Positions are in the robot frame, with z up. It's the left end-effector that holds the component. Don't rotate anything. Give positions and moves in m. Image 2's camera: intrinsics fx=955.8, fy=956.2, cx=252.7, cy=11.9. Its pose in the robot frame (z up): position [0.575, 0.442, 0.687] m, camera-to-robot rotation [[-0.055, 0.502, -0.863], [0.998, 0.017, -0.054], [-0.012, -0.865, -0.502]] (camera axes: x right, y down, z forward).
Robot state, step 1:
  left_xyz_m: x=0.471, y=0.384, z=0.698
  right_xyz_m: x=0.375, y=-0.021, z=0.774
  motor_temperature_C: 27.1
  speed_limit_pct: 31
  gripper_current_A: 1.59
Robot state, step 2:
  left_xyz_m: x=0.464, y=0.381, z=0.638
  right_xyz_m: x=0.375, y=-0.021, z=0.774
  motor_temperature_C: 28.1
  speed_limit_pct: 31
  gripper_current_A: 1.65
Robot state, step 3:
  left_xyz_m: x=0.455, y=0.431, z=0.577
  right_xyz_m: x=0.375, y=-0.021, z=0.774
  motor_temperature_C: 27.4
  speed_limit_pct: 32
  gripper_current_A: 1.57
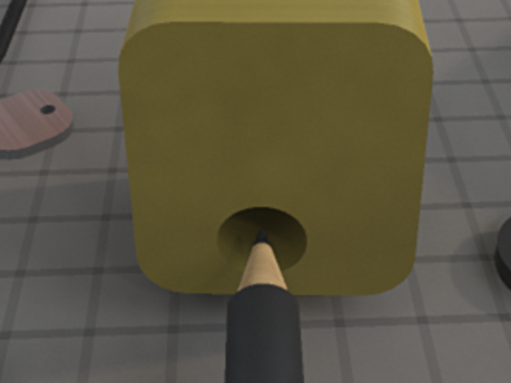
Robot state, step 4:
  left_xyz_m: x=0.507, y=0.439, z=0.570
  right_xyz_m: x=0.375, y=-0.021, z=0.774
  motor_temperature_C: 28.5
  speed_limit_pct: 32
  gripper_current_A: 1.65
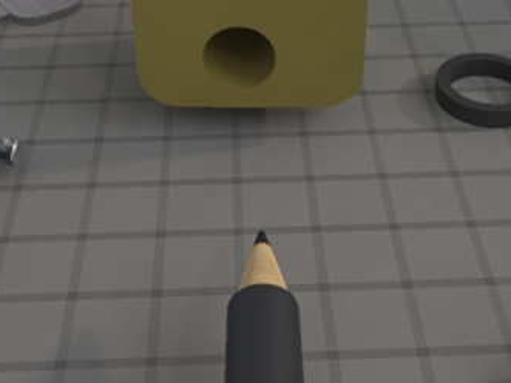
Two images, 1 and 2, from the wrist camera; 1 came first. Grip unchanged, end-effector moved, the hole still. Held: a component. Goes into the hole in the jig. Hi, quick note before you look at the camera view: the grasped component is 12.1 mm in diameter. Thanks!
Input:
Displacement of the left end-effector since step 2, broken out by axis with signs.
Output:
x=0.043, y=0.058, z=-0.068
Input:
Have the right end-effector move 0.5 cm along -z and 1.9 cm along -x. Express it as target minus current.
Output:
x=-0.019, y=0.000, z=-0.005
